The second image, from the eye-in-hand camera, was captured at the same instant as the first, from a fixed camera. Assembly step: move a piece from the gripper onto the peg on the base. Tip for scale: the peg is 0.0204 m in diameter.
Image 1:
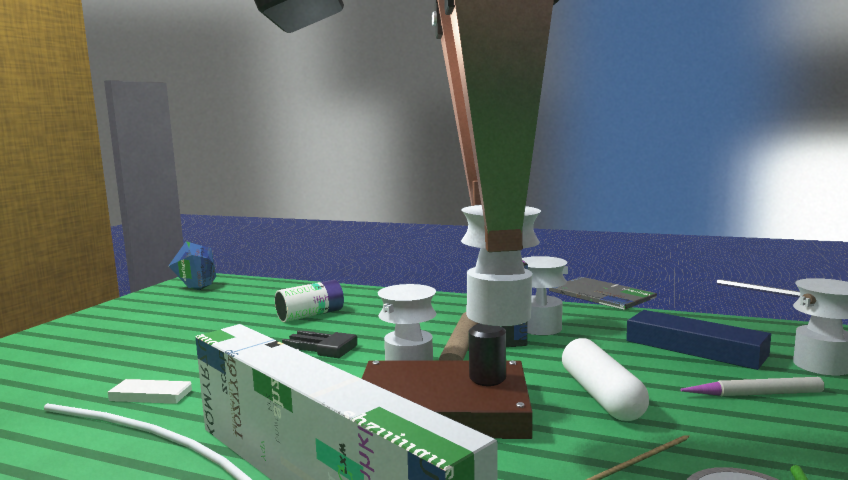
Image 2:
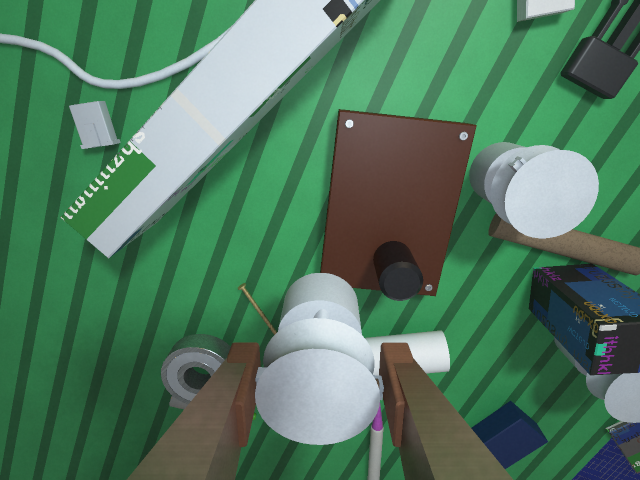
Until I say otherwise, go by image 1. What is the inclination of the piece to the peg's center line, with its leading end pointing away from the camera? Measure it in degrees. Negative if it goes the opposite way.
0
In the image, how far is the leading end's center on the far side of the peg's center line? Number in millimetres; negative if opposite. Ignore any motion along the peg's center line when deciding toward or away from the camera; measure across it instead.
-36
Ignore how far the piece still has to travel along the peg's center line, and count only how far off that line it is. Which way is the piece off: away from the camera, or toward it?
toward
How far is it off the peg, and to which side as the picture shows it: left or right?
6 mm to the right
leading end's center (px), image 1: (498, 315)
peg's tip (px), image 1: (487, 327)
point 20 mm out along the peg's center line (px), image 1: (487, 292)
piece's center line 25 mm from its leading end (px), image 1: (499, 265)
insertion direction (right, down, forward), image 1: [0.03, 0.98, 0.20]
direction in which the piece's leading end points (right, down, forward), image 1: [0.00, 0.98, 0.20]
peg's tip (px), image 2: (401, 283)
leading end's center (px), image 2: (320, 305)
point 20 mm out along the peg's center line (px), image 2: (410, 306)
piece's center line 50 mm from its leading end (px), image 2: (317, 396)
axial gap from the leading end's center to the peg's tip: 19 mm
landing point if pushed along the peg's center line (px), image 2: (321, 284)
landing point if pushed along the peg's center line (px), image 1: (498, 353)
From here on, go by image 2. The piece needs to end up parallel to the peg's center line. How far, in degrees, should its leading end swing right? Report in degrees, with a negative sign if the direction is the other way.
0
